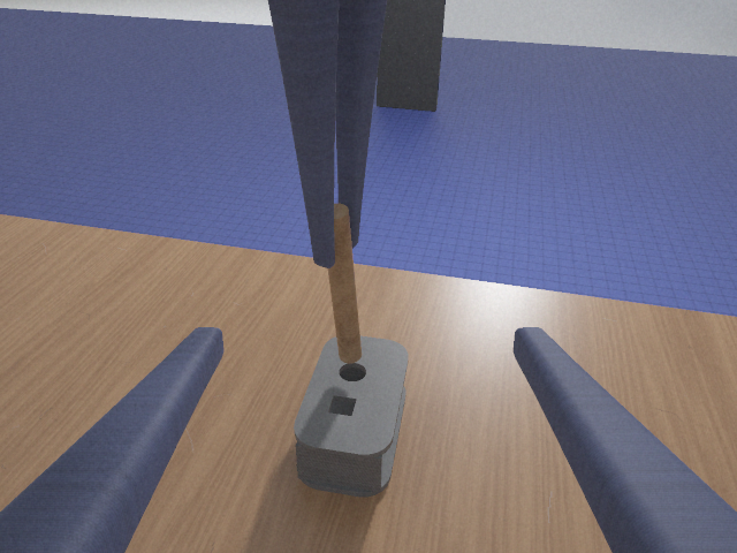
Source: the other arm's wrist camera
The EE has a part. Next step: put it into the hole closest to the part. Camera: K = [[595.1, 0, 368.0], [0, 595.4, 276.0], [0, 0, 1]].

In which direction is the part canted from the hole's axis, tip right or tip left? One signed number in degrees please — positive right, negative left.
4.3
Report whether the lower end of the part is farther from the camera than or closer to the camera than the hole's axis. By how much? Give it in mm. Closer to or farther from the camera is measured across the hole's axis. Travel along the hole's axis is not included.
Farther, 3.2 mm
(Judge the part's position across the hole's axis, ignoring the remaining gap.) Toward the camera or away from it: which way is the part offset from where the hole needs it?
Away
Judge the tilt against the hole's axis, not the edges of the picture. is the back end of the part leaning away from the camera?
no
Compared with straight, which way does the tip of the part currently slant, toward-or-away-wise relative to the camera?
Away from the camera
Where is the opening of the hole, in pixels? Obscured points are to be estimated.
(352, 372)
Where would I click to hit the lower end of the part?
(350, 354)
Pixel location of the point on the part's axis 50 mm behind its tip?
(342, 281)
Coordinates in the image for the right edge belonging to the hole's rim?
(366, 372)
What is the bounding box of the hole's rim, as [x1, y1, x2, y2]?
[339, 362, 366, 381]
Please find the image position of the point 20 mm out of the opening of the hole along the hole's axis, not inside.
(352, 342)
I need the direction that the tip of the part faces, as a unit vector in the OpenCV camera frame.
[0.06, 0.76, 0.65]
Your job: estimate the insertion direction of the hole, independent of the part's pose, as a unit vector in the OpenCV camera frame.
[-0.02, 0.84, 0.55]
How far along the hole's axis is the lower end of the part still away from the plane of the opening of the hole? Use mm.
9.1 mm
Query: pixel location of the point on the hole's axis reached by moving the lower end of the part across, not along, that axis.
(352, 358)
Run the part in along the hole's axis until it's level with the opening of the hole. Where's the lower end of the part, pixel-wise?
(350, 367)
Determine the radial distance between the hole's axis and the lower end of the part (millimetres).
3.4 mm
